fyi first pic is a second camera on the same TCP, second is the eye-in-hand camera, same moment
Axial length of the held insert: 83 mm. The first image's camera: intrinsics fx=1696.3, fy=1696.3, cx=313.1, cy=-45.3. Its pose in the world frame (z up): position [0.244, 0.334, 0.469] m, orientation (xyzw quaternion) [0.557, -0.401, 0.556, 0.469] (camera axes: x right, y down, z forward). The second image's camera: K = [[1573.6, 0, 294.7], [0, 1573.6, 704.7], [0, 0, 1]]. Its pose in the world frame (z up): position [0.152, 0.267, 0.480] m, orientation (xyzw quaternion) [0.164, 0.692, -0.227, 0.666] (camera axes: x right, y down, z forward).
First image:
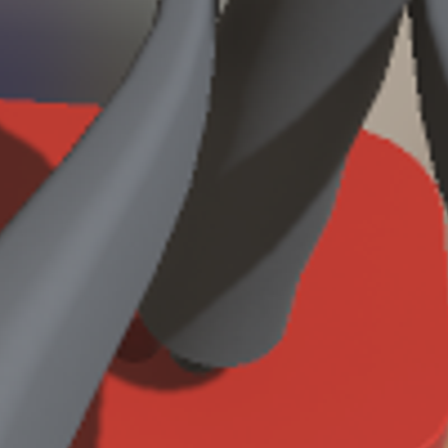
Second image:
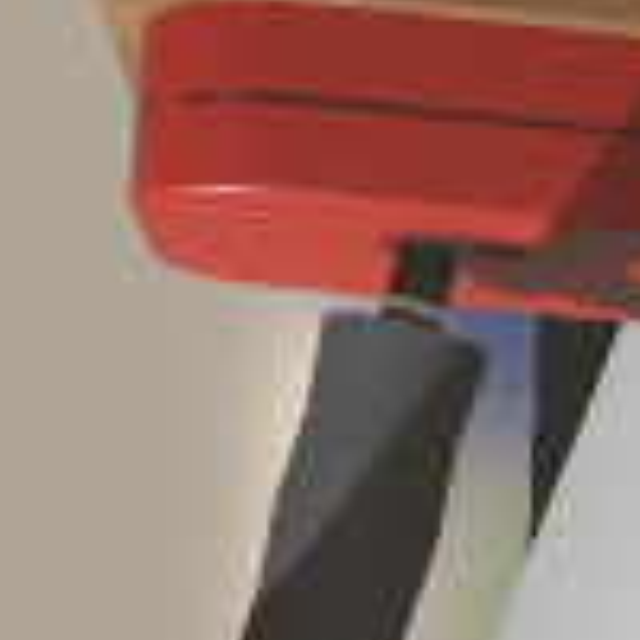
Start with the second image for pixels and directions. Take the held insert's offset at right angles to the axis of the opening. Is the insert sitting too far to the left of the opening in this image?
Yes
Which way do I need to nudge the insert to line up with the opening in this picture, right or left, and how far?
Right, 6 mm
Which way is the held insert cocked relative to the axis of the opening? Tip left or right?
right
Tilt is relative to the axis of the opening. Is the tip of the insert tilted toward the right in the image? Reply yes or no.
yes
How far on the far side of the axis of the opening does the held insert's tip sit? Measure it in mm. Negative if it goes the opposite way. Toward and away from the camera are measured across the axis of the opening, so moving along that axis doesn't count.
-2
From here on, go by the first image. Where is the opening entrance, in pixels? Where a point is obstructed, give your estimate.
(134, 339)
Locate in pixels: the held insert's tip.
(194, 352)
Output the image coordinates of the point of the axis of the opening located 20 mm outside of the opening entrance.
(140, 199)
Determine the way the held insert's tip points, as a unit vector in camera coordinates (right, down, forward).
[-0.26, 0.76, 0.59]
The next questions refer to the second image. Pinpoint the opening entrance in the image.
(499, 251)
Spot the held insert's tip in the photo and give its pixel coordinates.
(431, 248)
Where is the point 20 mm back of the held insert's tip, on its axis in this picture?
(370, 471)
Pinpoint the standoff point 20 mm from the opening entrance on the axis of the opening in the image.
(475, 479)
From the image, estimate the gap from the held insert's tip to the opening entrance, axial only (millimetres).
1
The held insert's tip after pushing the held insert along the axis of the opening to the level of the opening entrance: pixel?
(431, 241)
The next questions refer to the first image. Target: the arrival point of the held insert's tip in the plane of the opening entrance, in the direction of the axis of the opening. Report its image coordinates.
(194, 356)
